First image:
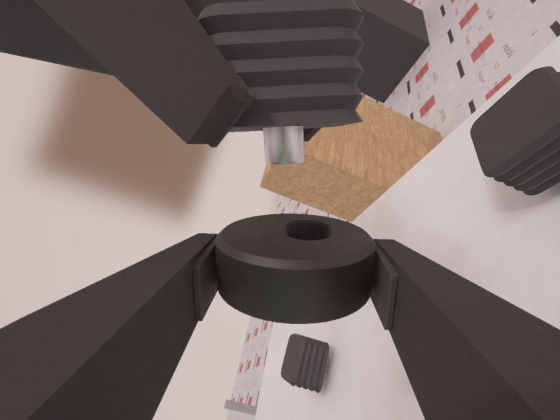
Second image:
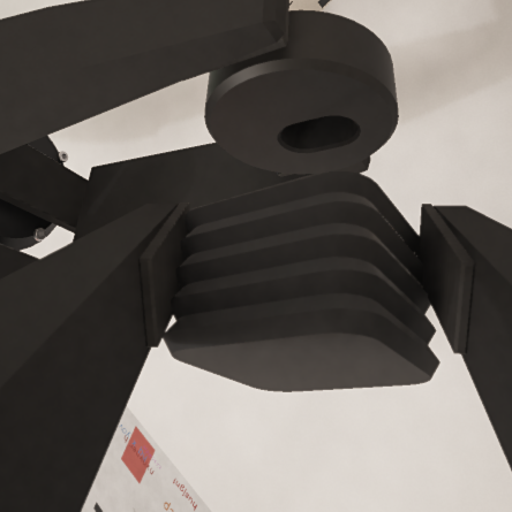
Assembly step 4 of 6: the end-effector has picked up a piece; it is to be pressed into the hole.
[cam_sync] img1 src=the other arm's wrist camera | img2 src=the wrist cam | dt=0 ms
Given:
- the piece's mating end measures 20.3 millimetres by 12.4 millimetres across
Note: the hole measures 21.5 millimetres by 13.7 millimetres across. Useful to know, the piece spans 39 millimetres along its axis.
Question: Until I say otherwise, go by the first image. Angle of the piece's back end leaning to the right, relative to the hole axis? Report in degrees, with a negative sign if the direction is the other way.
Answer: -3.9

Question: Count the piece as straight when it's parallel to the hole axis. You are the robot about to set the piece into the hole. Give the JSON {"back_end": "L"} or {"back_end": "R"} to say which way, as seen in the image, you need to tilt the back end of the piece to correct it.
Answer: {"back_end": "R"}

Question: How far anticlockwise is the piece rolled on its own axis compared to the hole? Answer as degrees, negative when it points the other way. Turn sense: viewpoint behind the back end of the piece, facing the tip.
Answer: 6.2

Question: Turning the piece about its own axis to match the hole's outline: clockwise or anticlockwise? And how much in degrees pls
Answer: 6.2° clockwise

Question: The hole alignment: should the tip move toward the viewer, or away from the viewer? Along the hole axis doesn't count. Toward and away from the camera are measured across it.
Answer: Toward

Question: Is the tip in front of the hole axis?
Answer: No

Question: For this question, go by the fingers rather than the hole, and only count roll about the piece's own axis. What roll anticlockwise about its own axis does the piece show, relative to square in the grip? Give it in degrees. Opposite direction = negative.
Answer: 28.8

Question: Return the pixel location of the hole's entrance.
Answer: (308, 229)

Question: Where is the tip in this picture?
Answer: (284, 161)

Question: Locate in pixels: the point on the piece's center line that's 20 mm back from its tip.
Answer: (281, 98)

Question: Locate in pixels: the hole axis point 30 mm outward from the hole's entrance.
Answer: (311, 139)

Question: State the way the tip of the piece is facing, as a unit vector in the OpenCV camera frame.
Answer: [0.05, 0.97, 0.23]

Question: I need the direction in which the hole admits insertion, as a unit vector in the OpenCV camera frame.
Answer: [-0.02, 0.97, 0.24]

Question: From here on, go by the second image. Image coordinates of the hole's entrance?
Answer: (318, 135)

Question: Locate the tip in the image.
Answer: (308, 195)

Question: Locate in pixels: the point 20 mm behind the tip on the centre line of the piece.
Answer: (306, 274)

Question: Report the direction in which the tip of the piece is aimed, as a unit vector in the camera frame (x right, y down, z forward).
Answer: [0.05, -0.83, 0.56]

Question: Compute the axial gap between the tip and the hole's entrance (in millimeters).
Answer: 22.7

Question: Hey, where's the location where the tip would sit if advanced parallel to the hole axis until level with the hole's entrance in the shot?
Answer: (307, 117)

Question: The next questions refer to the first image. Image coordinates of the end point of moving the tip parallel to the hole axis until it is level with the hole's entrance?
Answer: (283, 227)
